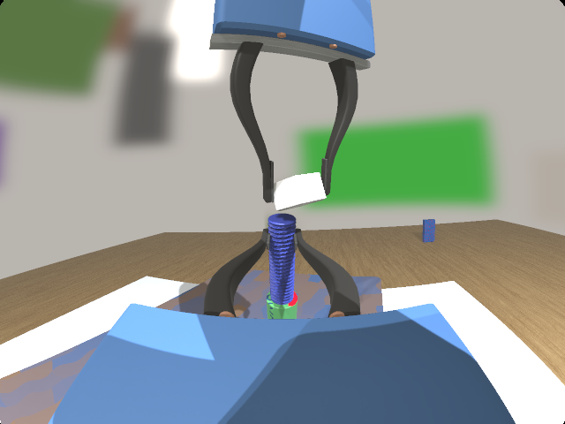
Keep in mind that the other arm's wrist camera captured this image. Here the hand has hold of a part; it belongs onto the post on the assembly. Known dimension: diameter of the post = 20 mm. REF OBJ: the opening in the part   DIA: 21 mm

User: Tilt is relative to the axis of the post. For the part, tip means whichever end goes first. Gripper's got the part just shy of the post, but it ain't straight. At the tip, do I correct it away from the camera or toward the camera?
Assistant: Away
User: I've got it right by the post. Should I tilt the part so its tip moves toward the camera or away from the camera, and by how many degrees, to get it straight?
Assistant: Tip away from the camera, 22.2°
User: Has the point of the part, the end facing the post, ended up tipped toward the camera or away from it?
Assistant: Toward the camera
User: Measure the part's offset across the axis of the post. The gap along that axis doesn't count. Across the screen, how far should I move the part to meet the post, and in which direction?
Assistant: 12.8 mm to the left
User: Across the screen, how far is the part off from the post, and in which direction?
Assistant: 12.8 mm to the right
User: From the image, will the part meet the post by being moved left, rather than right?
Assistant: Yes
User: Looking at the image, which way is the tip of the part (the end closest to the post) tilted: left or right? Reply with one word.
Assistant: right
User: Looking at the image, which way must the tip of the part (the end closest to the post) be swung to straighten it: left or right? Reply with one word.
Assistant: left
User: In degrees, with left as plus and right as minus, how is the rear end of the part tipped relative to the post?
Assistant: +15.2°
